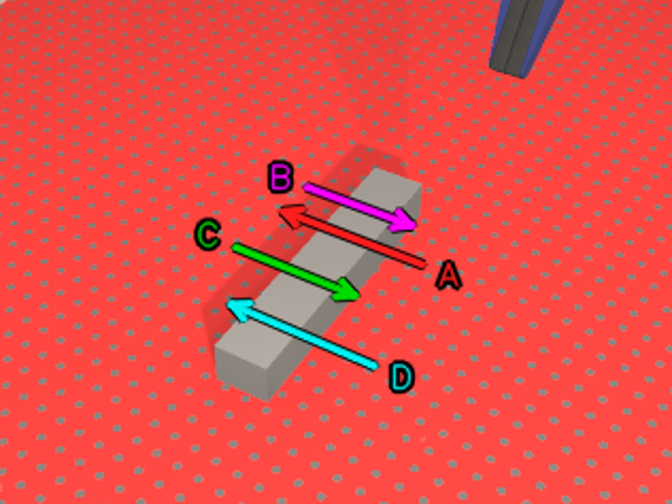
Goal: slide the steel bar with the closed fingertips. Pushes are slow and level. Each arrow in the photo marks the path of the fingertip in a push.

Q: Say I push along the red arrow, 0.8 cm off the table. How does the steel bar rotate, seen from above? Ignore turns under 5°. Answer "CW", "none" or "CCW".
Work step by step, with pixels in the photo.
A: The push goes from [422, 264] to [283, 211].
In the photo, it goes mostly left.
The center of mass is at [325, 275].
The push's line passes above the center of mass.
Pushing left, above the center of mass, turns it counterclockwise.
Answer: CCW
